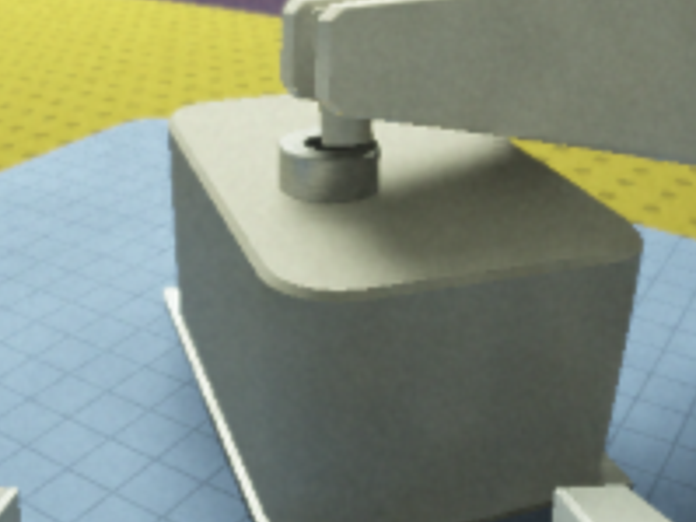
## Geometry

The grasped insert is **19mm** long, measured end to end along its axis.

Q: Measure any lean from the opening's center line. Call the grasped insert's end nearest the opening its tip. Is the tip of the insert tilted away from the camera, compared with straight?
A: No

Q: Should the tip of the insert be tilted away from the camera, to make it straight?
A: Yes

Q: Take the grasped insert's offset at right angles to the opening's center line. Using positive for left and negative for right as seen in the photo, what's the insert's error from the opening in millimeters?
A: -2.7 mm

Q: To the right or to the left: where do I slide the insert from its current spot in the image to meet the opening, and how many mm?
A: To the left, 2.7 mm
